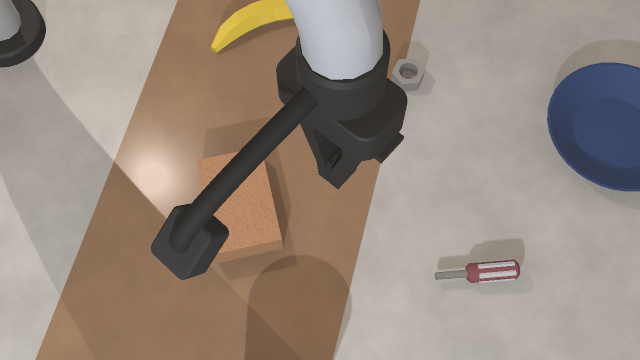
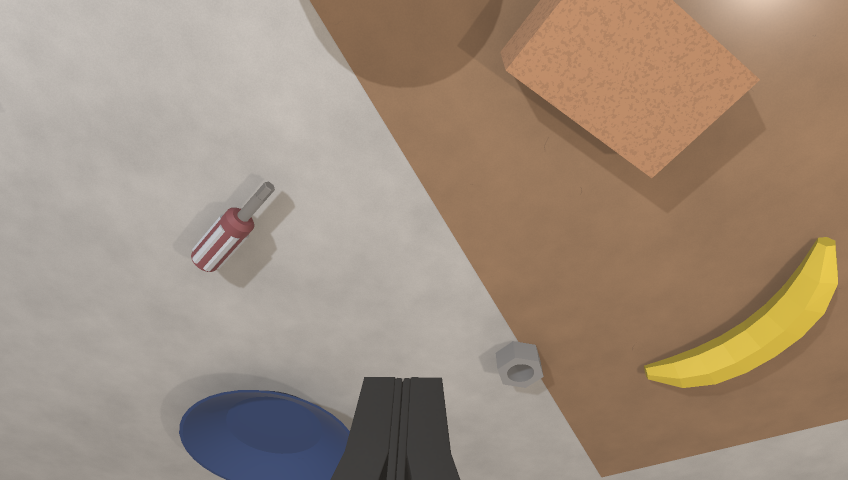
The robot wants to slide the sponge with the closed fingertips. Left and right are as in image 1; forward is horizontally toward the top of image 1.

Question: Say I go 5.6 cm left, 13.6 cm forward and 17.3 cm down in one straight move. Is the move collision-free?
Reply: Yes.
